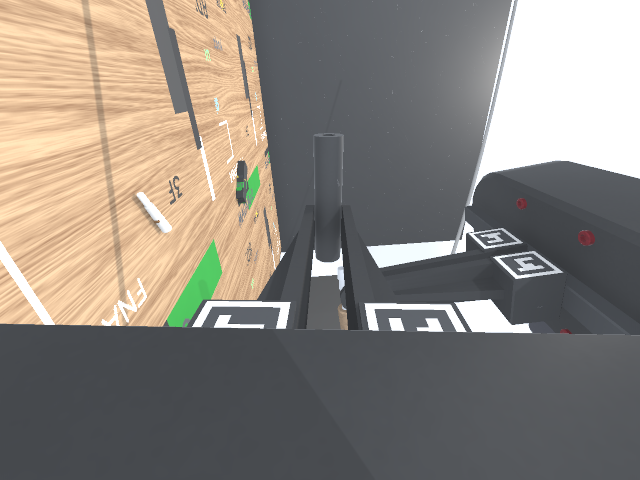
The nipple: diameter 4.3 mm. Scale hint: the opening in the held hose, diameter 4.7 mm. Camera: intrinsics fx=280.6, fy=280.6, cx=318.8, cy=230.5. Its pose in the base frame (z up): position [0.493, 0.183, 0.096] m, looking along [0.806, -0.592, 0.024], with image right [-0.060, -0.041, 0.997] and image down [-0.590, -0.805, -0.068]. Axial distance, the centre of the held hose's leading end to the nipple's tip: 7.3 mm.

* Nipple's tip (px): (341, 268)
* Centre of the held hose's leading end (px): (327, 256)
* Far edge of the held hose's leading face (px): (327, 250)
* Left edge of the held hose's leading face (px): (315, 256)
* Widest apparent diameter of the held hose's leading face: 25 px
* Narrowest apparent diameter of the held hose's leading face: 13 px
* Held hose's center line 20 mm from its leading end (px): (328, 211)
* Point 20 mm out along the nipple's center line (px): (335, 225)
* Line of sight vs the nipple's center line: 58°
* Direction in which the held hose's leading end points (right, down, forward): [0.01, 0.90, 0.44]
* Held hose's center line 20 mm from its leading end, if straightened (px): (320, 211)
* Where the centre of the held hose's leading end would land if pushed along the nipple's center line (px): (330, 271)
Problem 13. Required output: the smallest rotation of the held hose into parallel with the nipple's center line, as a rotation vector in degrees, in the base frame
[-8, 2, -2]
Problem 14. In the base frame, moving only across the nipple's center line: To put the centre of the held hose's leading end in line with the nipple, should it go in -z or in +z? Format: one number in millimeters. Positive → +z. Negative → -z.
5
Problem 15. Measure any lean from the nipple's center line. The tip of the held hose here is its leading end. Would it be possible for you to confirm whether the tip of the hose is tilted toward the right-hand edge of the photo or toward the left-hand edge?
It is tilted toward the left-hand edge.
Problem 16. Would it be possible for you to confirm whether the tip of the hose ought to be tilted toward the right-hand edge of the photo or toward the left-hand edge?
It ought to be tilted toward the right-hand edge.
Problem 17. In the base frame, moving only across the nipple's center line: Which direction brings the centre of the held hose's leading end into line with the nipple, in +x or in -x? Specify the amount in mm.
+x, 1 mm
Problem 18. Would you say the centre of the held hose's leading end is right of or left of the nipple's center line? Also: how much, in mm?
Left, 5 mm
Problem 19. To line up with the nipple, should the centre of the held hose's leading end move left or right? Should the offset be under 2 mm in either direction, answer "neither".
Right
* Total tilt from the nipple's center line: 8°
